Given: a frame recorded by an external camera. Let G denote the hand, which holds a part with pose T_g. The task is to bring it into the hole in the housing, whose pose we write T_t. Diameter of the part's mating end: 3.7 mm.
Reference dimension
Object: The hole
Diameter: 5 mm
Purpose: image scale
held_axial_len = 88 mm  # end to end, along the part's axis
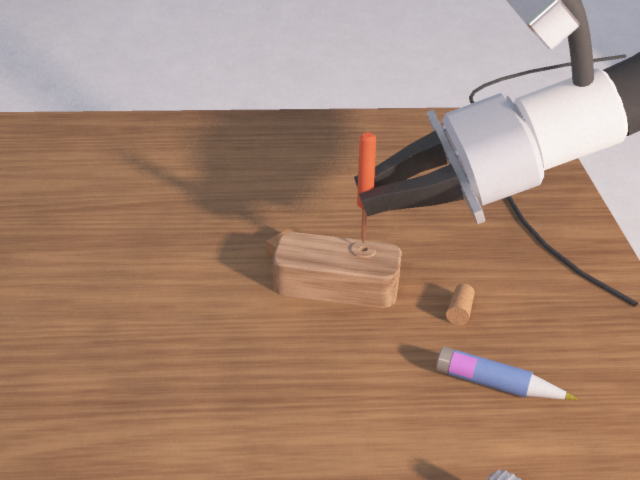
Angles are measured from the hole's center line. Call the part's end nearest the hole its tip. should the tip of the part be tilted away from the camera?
yes
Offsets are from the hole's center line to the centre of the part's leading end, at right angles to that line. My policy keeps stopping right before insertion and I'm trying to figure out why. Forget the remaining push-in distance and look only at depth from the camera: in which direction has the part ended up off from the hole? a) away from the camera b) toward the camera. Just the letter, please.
a
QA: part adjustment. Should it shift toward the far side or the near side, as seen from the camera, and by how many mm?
Near side, 2.5 mm
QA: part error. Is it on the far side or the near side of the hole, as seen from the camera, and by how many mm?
Far side, 2.5 mm
